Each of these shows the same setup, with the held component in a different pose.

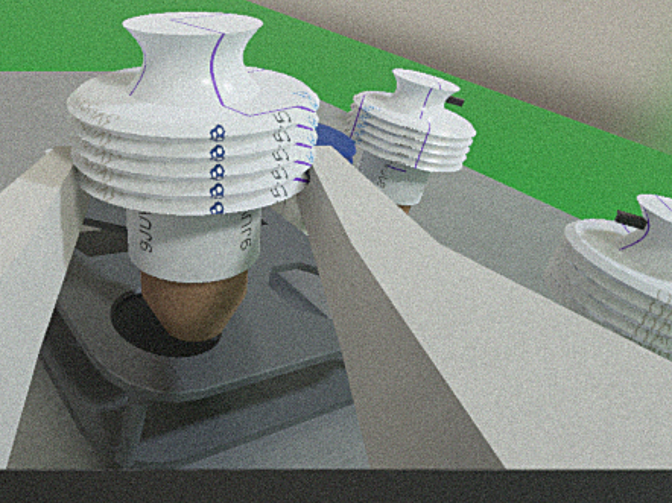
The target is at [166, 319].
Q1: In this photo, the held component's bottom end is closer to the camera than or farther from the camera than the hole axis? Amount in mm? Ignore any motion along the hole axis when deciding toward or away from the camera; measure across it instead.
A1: Closer, 3.3 mm
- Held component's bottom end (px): [194, 322]
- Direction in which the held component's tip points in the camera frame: [0.00, 0.92, 0.40]
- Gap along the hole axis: 3.5 mm

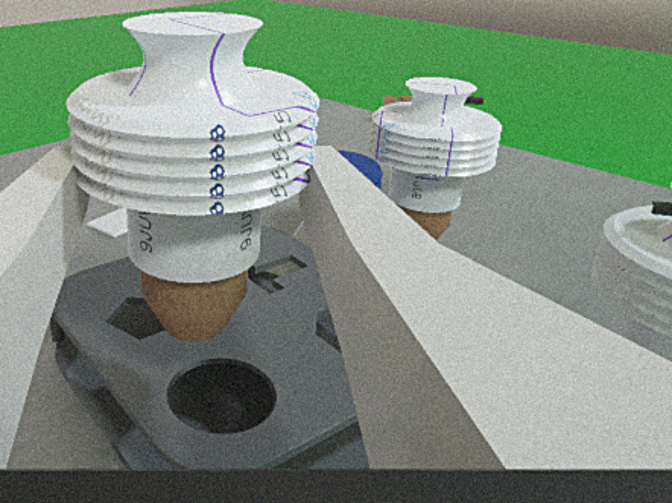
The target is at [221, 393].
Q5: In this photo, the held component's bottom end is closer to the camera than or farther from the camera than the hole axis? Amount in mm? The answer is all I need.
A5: Closer, 1.4 mm
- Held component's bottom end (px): [194, 322]
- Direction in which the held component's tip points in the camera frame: [0.00, 0.92, 0.40]
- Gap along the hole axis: 25.2 mm

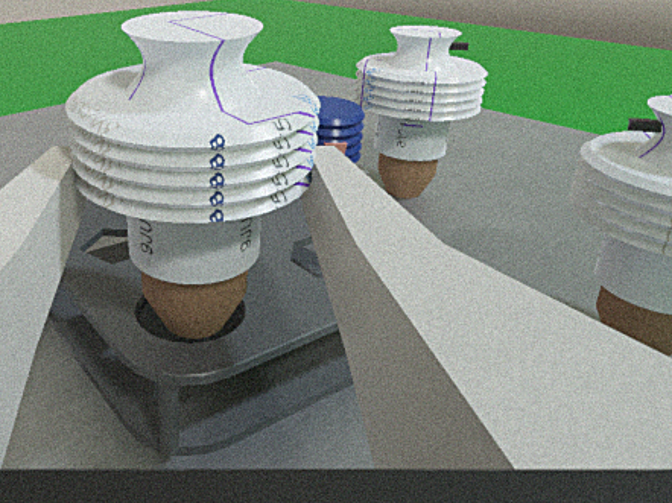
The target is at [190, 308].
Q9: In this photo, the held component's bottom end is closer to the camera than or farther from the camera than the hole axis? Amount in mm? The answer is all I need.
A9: Closer, 7.5 mm
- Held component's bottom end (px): [194, 318]
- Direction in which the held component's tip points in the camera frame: [0.00, 0.90, 0.44]
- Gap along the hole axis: 1.8 mm

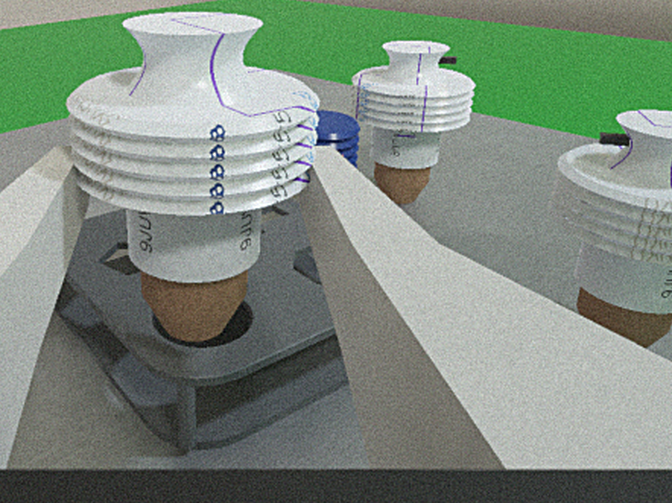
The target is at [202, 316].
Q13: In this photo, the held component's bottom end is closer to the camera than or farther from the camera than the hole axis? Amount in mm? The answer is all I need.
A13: Closer, 23.3 mm
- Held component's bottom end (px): [194, 322]
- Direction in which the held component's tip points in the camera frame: [0.00, 0.92, 0.40]
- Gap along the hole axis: 14.0 mm

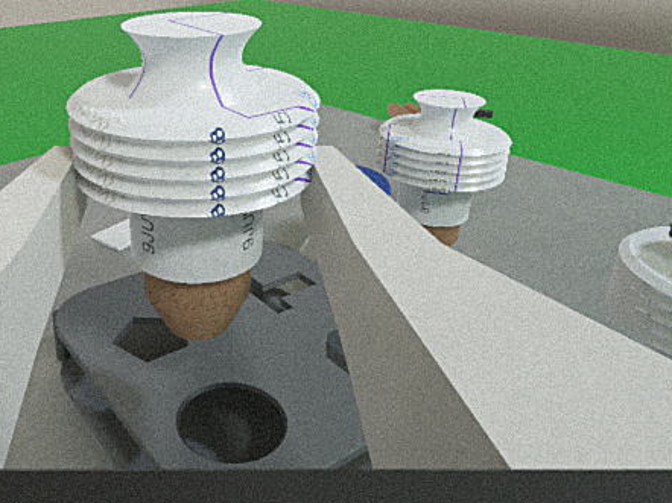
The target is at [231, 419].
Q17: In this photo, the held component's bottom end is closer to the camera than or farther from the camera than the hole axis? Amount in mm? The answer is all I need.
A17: Farther, 4.7 mm
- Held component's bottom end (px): [198, 321]
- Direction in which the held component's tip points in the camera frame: [0.02, 0.91, 0.41]
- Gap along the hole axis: 29.8 mm
